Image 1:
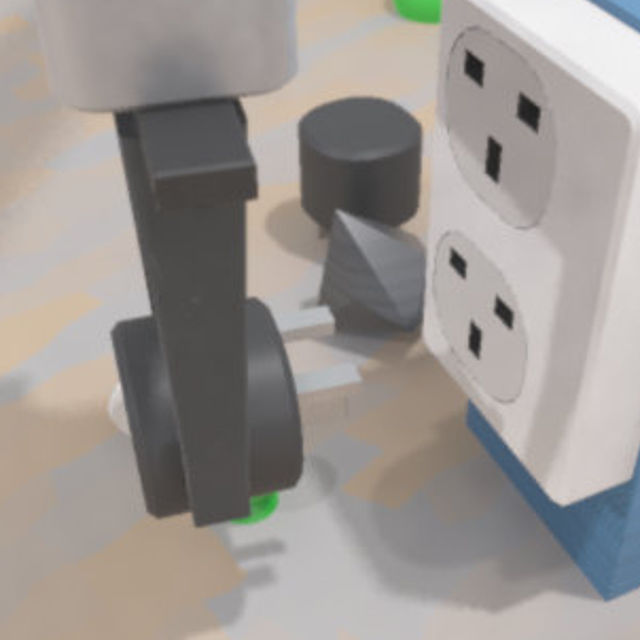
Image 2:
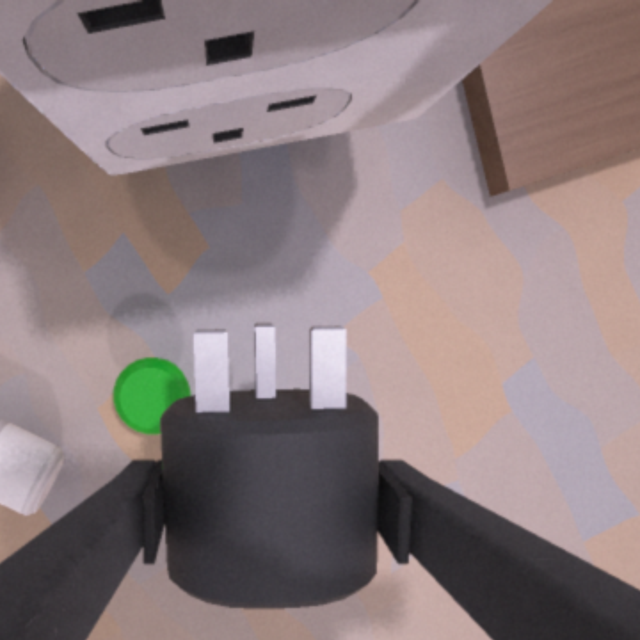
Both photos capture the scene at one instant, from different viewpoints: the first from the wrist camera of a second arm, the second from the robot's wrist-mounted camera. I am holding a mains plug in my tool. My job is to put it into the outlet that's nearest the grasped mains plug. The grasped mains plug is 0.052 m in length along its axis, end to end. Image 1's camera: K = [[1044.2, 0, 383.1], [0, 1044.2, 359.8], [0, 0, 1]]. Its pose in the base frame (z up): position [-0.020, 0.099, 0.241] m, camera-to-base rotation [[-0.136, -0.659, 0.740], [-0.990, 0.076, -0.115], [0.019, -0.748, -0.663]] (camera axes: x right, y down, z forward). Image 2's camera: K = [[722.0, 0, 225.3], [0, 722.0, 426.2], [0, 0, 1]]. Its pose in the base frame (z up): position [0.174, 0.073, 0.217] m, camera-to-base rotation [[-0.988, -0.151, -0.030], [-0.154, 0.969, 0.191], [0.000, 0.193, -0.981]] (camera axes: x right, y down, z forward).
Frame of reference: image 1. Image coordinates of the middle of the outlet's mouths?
(477, 317)

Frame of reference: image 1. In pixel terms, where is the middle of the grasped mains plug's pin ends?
(345, 377)

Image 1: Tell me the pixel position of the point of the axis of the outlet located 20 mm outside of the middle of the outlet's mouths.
(407, 339)

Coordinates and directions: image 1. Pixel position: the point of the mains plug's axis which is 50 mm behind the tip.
(136, 420)

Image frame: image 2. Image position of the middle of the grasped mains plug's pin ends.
(266, 325)

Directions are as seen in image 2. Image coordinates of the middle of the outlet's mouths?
(228, 127)

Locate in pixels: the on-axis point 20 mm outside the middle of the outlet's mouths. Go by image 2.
(246, 237)

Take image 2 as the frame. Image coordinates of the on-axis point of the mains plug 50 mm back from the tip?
(270, 560)

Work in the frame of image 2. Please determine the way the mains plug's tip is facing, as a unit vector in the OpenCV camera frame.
[-0.03, -0.98, -0.19]

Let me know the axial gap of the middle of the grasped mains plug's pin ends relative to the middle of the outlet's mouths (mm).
37.4 mm

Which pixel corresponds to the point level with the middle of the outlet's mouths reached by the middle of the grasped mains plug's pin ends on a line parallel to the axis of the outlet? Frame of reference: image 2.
(233, 131)

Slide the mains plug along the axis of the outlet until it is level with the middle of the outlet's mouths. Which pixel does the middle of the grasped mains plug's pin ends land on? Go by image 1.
(478, 334)

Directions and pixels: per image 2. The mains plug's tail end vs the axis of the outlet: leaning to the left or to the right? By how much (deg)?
left, 8 deg

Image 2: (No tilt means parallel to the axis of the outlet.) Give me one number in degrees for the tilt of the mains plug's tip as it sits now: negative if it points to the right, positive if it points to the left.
-8°

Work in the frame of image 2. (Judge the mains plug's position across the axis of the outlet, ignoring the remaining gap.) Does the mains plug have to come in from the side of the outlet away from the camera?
Yes

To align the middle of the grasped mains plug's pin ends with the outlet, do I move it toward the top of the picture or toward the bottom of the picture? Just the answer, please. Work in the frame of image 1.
up

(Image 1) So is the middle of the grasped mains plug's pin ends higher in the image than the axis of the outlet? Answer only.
no

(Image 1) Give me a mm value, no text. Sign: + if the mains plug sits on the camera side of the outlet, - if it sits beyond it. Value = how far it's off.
-2.6
